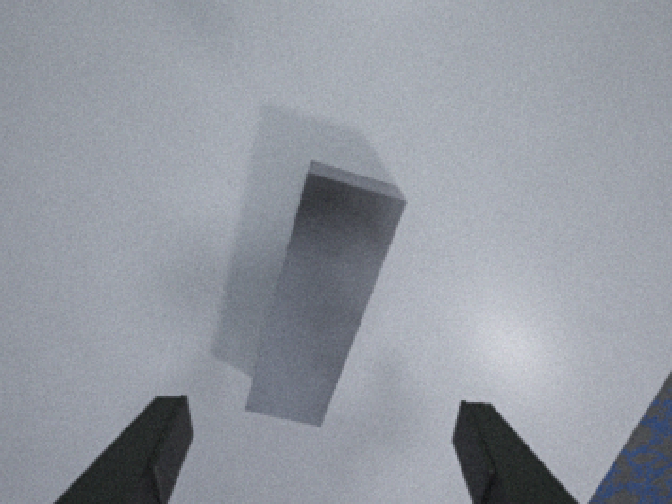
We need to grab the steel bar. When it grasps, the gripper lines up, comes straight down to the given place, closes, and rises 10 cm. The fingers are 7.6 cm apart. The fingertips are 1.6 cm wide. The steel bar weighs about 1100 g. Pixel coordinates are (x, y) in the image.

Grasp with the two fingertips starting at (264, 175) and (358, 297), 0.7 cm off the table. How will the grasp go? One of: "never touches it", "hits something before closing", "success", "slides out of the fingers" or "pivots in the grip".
hits something before closing
